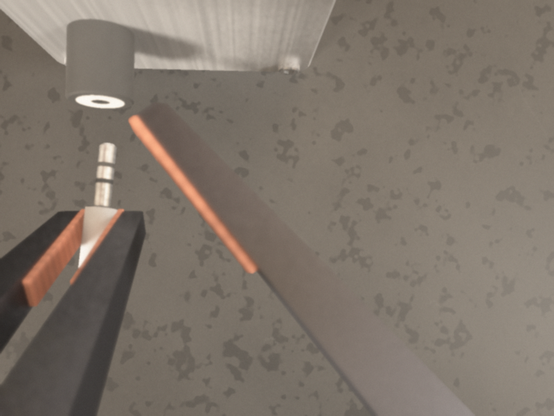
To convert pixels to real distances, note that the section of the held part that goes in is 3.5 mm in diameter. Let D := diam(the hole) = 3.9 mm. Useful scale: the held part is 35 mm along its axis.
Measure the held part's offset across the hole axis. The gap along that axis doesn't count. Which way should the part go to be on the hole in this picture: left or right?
left
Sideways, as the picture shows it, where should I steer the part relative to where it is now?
Further left
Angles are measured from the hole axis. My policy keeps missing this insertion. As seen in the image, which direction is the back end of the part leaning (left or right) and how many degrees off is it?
Left, 5.0 degrees
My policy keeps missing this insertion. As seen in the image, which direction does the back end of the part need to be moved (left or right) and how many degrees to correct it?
Right, 5.0 degrees
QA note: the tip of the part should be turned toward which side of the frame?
Left
